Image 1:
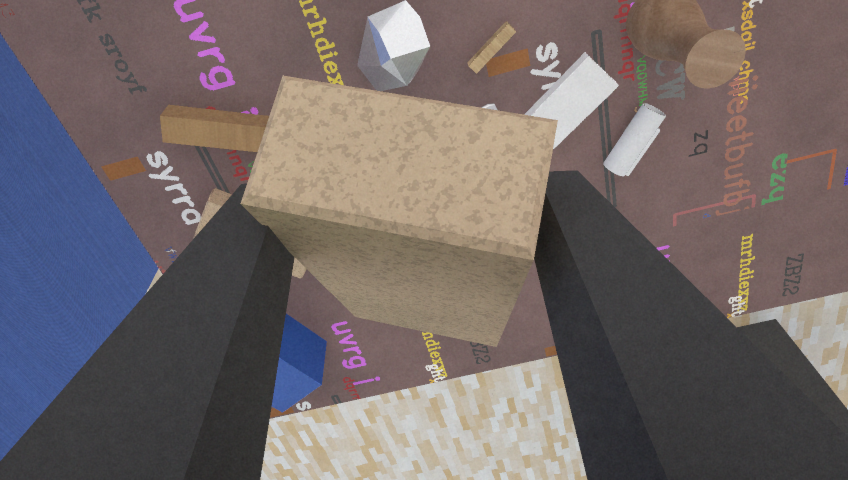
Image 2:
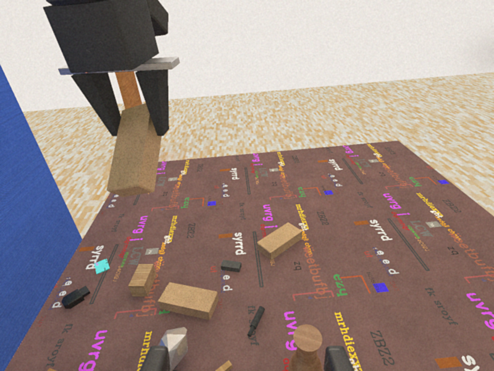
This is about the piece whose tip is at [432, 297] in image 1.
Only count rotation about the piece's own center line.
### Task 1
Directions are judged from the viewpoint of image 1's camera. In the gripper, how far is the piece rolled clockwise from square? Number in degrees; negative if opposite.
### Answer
+15
